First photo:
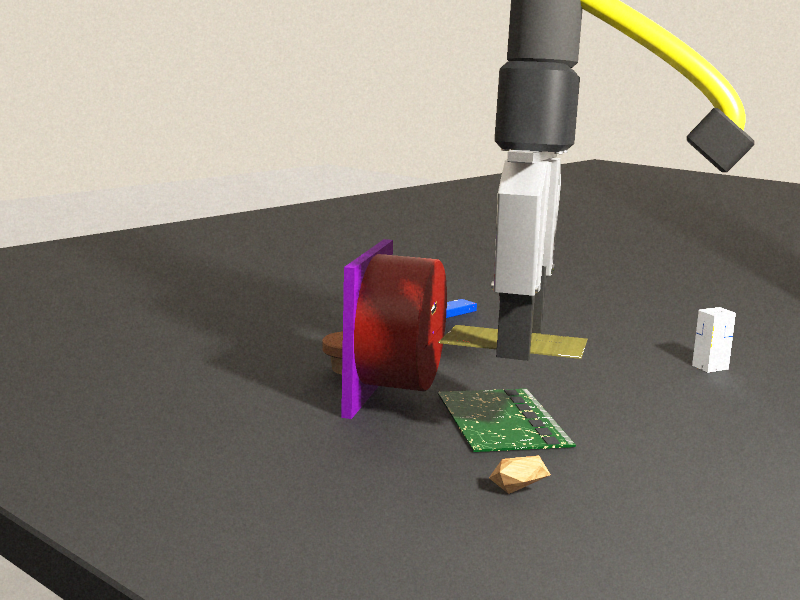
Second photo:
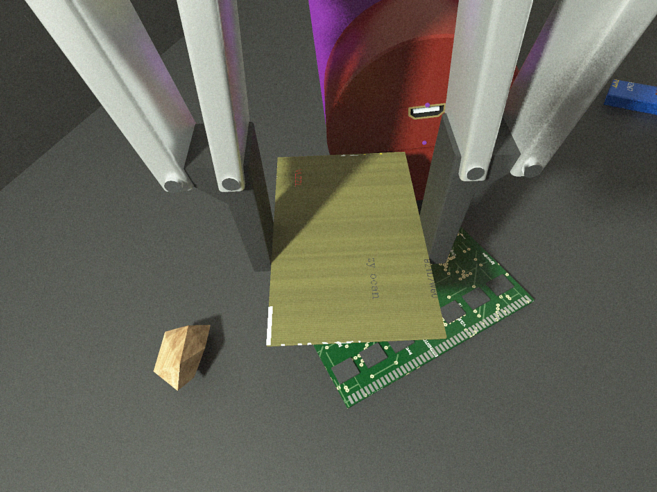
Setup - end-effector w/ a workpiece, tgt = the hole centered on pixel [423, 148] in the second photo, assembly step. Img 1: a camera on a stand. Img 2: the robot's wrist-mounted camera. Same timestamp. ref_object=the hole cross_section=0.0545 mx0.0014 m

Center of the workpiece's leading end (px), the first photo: (447, 333)
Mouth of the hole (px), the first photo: (432, 337)
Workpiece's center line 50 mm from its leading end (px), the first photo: (525, 342)
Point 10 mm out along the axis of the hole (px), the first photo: (447, 338)
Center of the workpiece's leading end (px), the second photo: (341, 155)
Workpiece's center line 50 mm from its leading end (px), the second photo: (348, 247)
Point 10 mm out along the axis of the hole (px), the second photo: (427, 162)
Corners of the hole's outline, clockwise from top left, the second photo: (368, 153), (480, 140), (479, 143), (368, 155)
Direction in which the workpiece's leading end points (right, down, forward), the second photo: [-0.03, -0.79, 0.62]
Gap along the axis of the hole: 18 mm
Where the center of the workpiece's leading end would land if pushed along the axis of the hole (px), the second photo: (339, 129)
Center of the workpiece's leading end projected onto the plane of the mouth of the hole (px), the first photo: (420, 330)
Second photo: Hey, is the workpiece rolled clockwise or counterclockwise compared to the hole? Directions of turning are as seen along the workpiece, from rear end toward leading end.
Clockwise
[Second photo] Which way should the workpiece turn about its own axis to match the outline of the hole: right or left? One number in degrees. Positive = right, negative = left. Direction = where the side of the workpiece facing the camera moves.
-5
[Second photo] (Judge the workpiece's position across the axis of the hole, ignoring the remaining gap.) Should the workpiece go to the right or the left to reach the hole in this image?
The right
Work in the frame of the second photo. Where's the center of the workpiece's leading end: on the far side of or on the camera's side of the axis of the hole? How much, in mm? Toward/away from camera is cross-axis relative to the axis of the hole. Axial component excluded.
Camera's side, 21 mm
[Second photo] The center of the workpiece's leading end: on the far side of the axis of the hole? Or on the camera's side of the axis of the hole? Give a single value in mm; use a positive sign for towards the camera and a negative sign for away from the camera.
21
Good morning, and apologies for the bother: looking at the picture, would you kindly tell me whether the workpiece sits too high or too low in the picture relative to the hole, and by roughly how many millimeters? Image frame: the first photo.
Too high, by 4 mm
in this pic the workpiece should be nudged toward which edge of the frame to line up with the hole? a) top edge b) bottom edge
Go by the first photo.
b
